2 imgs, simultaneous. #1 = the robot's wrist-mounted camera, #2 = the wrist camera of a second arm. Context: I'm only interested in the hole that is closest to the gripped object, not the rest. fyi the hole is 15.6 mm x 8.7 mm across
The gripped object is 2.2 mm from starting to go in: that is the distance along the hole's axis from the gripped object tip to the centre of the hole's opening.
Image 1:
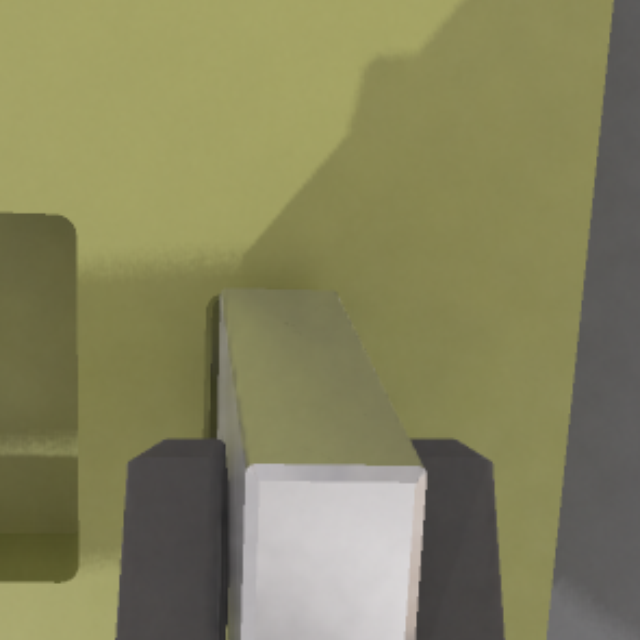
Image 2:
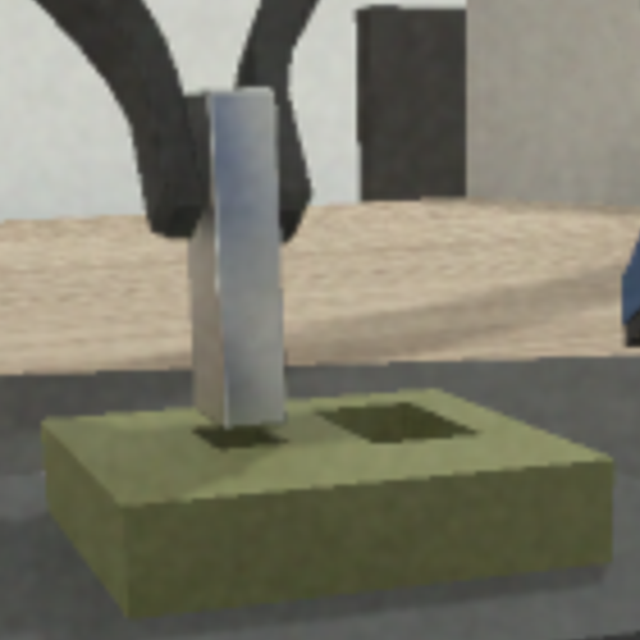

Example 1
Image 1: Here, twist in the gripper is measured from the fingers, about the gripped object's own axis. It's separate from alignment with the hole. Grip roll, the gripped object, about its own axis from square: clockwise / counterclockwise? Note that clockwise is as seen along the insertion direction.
Clockwise

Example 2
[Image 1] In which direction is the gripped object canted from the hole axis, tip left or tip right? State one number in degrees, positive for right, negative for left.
0

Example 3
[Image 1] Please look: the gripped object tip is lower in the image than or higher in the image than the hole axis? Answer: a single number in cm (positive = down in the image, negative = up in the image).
-0.18

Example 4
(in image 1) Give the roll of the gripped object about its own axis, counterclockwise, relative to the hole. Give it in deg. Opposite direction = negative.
0

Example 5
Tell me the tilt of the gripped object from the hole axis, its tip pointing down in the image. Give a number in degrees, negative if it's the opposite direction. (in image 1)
-1
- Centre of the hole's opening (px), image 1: (271, 410)
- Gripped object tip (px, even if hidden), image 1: (275, 394)
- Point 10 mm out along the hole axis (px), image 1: (281, 451)
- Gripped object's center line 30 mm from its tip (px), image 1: (312, 551)
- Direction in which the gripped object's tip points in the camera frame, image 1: [-0.08, -0.35, 0.93]
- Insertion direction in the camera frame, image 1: [-0.09, -0.34, 0.94]
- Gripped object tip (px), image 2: (240, 420)
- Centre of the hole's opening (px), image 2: (238, 435)
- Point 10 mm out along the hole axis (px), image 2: (234, 356)
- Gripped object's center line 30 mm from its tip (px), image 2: (229, 172)
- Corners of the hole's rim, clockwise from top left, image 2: (189, 427), (254, 422), (288, 443), (220, 449)
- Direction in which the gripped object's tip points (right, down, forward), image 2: [0.02, 0.96, 0.29]
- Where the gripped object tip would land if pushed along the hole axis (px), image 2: (241, 437)
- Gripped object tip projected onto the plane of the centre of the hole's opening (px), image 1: (273, 386)
